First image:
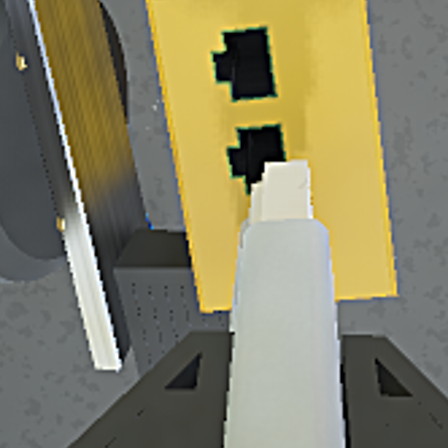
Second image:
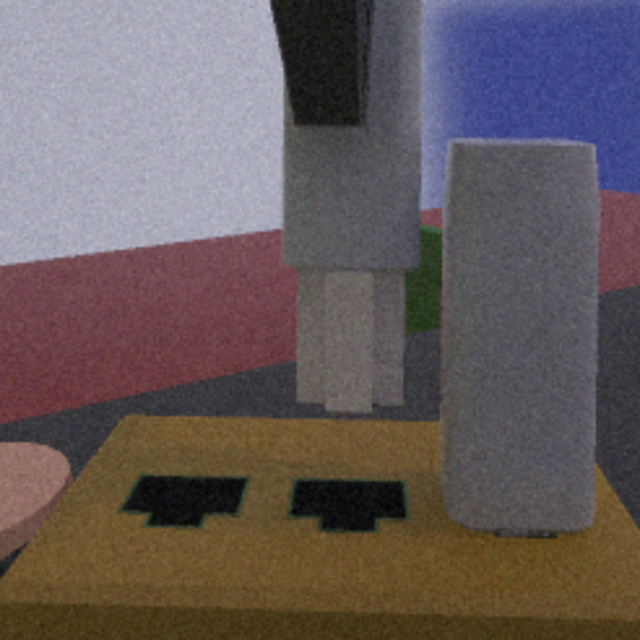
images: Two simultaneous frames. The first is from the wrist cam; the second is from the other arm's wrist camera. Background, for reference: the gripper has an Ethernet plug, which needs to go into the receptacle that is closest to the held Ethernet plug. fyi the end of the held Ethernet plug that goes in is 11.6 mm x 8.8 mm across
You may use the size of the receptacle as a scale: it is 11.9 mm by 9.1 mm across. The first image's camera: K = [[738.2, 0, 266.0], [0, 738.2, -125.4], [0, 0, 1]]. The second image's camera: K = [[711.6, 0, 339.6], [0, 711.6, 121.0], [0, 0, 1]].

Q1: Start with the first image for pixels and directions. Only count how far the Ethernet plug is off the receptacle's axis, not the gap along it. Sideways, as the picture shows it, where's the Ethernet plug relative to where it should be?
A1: Too far right

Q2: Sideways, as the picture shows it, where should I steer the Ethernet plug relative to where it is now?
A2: Further left

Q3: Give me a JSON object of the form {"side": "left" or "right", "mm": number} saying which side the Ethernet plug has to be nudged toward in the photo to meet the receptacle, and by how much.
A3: {"side": "left", "mm": 4.4}

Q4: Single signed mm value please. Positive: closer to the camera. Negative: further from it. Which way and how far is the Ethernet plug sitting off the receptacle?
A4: 0.6
